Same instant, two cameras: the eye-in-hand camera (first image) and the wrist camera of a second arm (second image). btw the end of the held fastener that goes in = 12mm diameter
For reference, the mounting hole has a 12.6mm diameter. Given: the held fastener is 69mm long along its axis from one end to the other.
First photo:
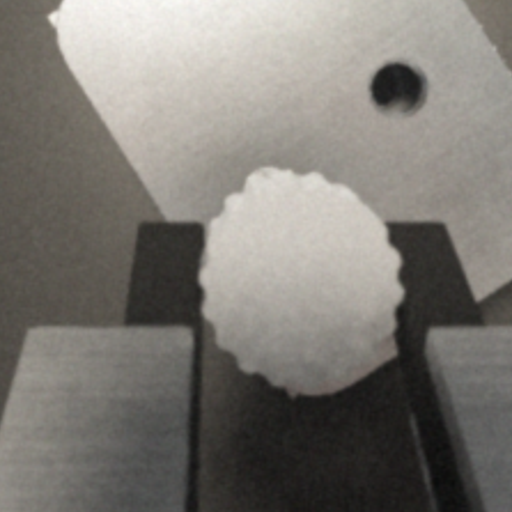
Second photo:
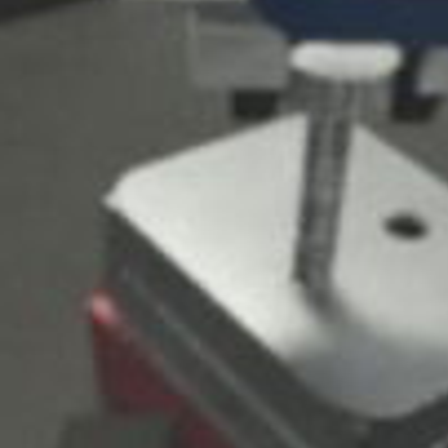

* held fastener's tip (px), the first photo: (268, 191)
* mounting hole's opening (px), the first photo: (397, 88)
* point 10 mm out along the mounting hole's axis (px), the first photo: (409, 90)
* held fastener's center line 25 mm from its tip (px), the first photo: (276, 214)
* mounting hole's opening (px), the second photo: (406, 225)
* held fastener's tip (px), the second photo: (310, 277)
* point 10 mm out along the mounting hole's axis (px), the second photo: (411, 196)
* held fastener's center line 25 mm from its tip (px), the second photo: (320, 200)
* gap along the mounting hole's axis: 1.0 mm
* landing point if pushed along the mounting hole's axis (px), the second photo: (310, 280)
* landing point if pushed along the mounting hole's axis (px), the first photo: (268, 190)

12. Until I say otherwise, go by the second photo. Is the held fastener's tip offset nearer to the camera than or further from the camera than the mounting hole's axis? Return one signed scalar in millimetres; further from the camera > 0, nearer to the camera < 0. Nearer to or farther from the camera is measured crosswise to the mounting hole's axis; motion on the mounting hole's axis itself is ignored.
-31.9

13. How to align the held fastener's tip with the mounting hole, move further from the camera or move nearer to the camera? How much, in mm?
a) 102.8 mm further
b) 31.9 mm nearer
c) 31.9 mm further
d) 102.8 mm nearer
c
